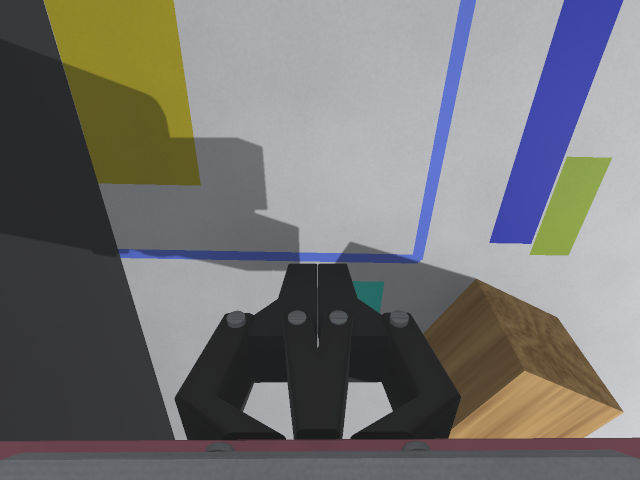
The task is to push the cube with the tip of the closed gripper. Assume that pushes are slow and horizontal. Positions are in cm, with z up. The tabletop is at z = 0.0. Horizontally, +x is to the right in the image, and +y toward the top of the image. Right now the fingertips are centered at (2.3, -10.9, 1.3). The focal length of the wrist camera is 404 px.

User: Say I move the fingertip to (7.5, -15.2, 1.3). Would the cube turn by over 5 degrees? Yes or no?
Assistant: Yes
